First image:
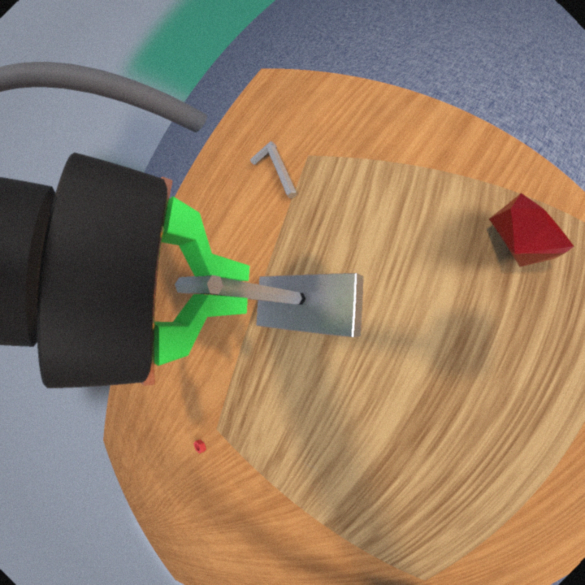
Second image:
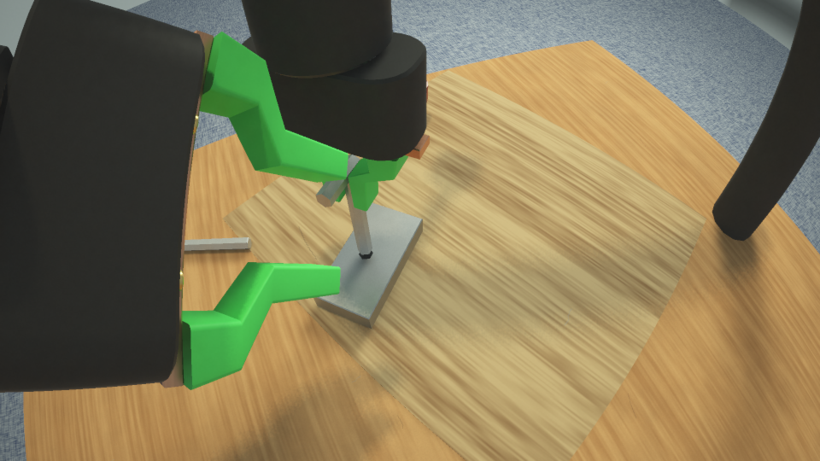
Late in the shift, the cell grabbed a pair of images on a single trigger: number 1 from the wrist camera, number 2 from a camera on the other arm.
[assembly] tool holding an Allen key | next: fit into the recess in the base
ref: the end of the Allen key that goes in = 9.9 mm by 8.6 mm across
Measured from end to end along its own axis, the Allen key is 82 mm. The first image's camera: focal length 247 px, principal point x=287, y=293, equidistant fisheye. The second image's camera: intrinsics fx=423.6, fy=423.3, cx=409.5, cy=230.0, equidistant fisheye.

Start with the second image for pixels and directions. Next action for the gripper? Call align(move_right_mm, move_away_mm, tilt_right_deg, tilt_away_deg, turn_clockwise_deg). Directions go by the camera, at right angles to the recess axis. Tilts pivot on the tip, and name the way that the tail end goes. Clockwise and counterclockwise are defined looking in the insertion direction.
align(-0.1, 0.0, 0, -1, 0)
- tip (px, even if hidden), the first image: x=296, y=298
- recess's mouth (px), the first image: x=300, y=298
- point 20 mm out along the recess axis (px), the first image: x=283, y=296
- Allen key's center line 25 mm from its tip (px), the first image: x=274, y=295
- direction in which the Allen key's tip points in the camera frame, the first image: [0.58, 0.10, 0.81]
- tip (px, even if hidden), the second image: x=365, y=249
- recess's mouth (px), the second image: x=365, y=253
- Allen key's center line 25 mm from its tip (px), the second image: x=360, y=226
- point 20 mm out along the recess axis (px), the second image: x=362, y=236
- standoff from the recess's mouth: 4.6 mm
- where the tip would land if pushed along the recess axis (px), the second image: x=366, y=253
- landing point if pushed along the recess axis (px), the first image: x=300, y=298
